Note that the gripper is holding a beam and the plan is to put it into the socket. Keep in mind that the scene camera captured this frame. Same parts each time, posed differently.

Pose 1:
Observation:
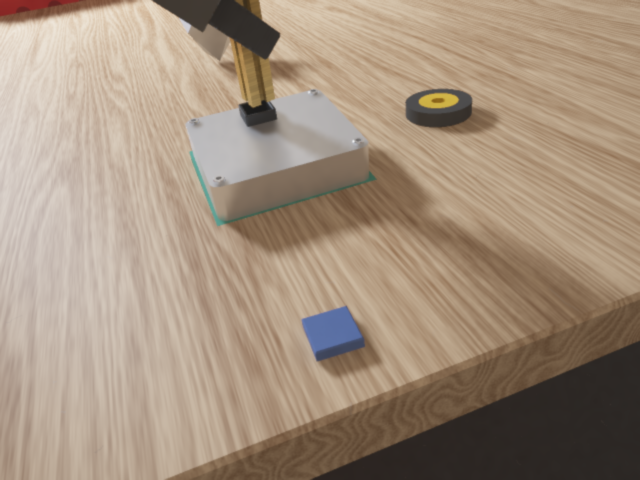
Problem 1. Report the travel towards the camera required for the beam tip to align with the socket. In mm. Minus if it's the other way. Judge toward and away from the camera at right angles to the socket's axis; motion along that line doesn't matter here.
-1
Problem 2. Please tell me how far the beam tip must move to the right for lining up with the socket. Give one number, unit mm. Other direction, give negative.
-2
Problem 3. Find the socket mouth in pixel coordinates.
(256, 106)

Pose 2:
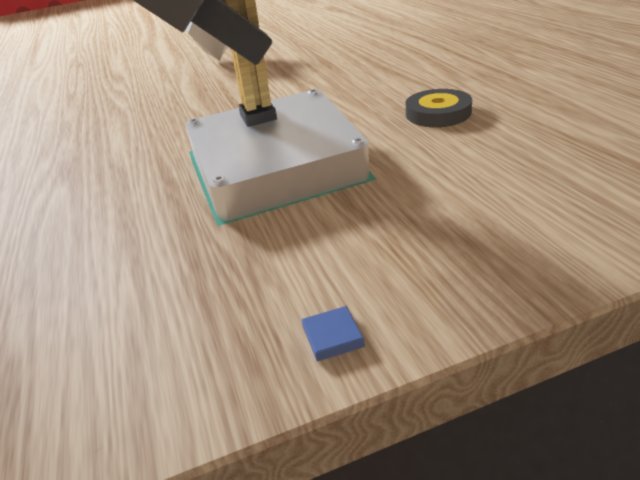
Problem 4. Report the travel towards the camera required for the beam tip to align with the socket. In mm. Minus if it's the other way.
0
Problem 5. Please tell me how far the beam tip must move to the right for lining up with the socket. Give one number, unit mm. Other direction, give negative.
0
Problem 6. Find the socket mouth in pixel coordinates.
(256, 106)

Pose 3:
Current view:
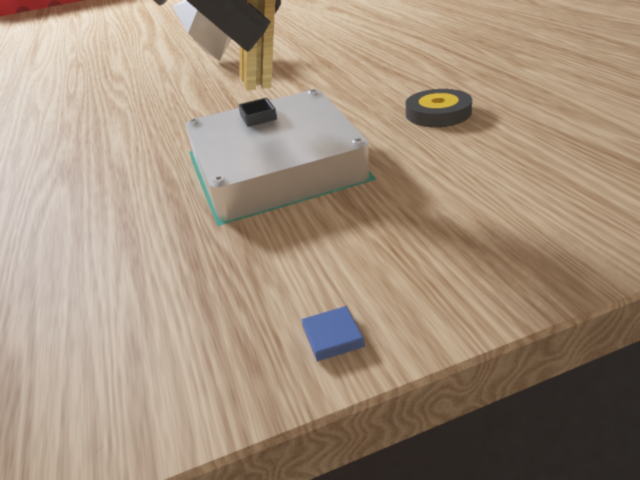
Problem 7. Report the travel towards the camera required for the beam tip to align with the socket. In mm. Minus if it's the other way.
+1
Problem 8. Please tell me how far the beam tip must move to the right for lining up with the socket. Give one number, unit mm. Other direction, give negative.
-2
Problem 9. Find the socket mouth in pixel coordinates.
(256, 106)

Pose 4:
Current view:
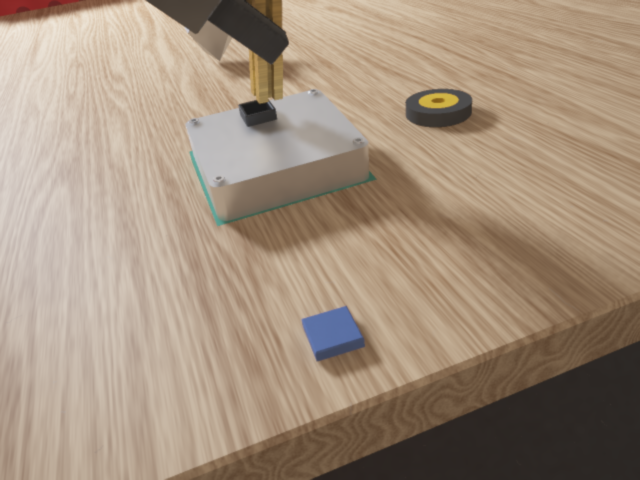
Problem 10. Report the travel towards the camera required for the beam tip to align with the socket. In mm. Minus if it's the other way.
+1
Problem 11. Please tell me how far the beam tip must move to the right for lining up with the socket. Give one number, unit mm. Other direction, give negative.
-7
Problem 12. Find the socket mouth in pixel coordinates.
(256, 106)

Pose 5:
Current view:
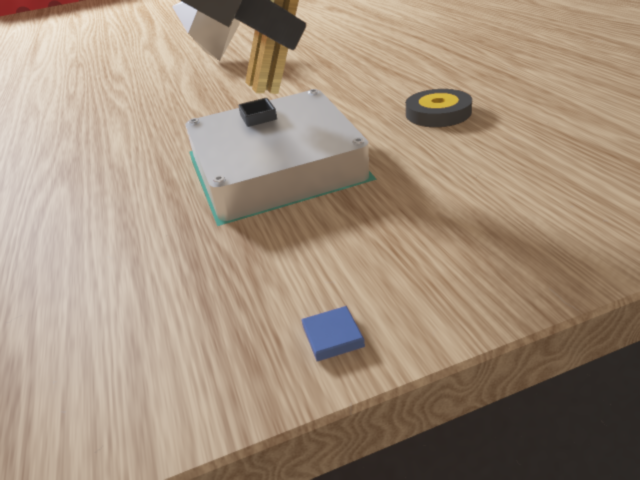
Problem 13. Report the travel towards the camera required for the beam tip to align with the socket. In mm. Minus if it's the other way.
+1
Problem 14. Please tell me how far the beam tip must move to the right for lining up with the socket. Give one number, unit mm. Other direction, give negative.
-5
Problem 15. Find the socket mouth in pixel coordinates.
(256, 106)

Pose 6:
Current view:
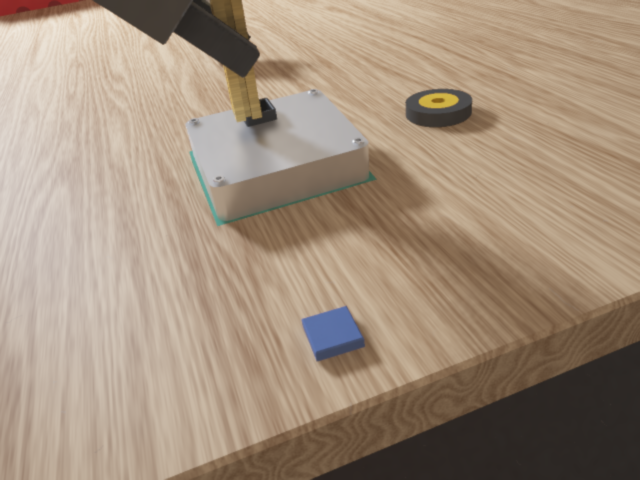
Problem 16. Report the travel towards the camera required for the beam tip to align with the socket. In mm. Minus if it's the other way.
-9
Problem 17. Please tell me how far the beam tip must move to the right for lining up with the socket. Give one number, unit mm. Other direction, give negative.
+6
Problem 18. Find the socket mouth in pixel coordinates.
(256, 106)

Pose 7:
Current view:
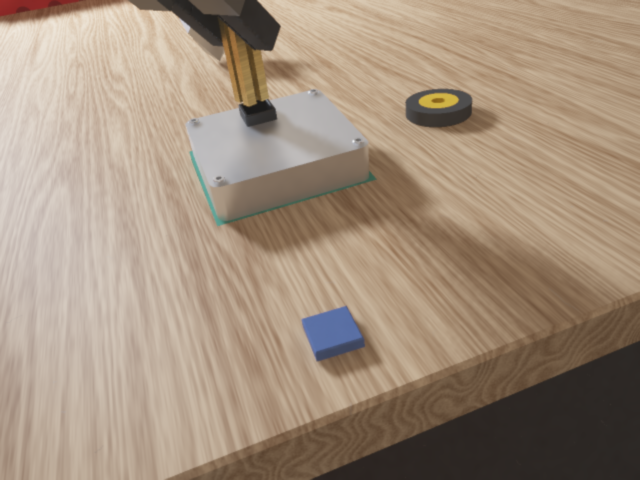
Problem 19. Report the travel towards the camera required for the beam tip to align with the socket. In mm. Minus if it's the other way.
+2
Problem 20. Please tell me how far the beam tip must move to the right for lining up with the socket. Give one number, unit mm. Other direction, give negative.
+2
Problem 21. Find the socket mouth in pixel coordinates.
(256, 106)

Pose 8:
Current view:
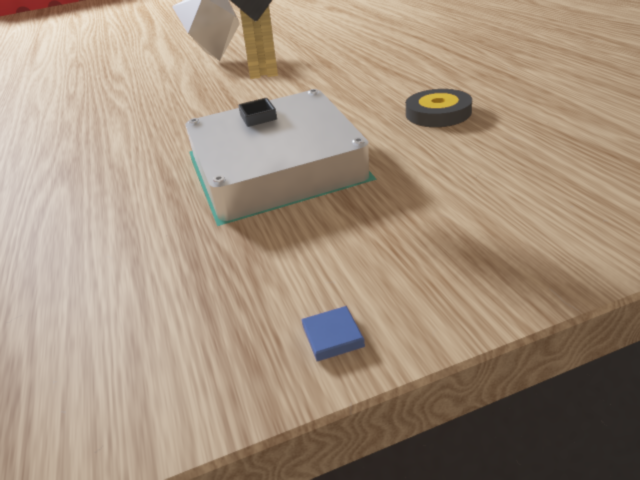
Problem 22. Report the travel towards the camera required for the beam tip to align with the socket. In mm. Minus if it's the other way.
-19
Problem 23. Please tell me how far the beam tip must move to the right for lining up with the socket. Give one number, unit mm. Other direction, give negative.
-7
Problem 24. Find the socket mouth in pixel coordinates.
(256, 106)
